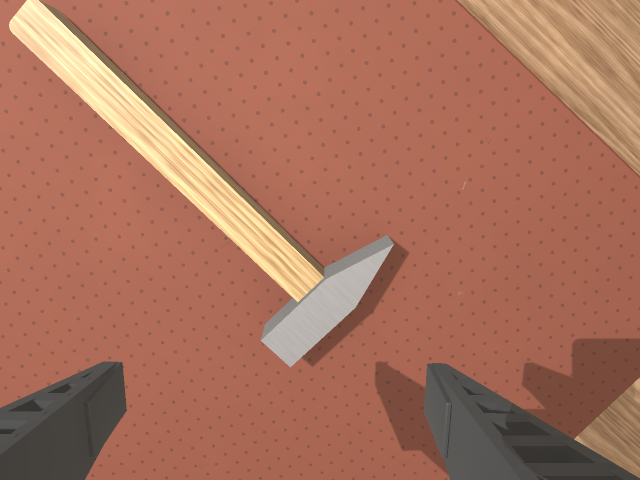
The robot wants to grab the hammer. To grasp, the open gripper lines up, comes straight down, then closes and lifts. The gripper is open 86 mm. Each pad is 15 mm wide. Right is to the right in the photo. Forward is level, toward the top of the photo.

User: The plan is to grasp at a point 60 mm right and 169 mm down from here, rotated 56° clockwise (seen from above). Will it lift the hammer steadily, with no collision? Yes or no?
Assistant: No
